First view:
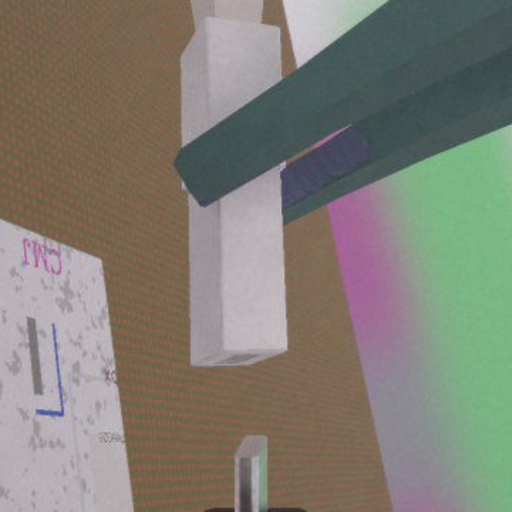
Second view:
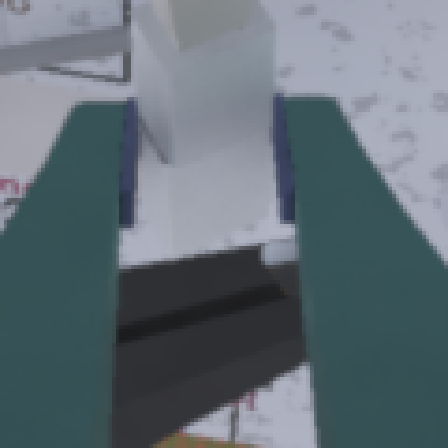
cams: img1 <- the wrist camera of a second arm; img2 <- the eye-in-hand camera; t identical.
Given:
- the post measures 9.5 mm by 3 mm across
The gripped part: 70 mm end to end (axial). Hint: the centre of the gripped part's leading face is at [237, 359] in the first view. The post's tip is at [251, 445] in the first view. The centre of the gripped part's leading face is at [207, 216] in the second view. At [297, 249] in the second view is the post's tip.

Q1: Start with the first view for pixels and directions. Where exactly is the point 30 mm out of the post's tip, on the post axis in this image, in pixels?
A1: [250, 208]
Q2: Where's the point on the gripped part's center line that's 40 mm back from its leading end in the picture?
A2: [229, 45]
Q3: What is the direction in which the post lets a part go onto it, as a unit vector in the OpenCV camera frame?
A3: [0.00, 1.00, 0.02]
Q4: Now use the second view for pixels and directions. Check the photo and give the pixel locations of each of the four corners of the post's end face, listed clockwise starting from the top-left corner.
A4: [262, 244], [331, 233], [332, 253], [263, 265]
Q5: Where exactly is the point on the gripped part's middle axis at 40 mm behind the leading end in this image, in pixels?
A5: [202, 20]
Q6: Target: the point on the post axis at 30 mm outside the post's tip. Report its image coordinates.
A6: [231, 144]
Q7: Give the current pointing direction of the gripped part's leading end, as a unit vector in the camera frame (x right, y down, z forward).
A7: [0.00, 0.59, 0.81]
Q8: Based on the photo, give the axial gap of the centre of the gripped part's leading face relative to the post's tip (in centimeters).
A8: 1.27 cm
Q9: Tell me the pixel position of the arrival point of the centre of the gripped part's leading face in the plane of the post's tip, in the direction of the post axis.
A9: [236, 257]
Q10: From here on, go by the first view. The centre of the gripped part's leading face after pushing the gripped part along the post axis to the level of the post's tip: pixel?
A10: [237, 467]
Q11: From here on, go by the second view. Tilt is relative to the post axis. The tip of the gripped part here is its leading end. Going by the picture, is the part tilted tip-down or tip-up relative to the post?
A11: tip-down
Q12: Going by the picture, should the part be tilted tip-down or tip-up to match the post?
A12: tip-up
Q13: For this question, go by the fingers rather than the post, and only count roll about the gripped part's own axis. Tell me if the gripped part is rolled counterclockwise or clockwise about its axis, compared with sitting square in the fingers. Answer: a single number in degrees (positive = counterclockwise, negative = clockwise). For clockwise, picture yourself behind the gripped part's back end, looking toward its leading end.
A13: 26.0
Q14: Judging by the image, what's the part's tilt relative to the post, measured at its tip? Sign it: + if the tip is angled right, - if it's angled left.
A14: -16.8°
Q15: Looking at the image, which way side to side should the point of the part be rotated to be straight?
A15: Right
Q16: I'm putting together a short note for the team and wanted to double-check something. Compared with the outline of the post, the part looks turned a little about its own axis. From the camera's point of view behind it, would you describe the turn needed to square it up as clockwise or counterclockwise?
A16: Clockwise
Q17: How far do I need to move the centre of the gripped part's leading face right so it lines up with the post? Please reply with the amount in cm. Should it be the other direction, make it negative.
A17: 0.85
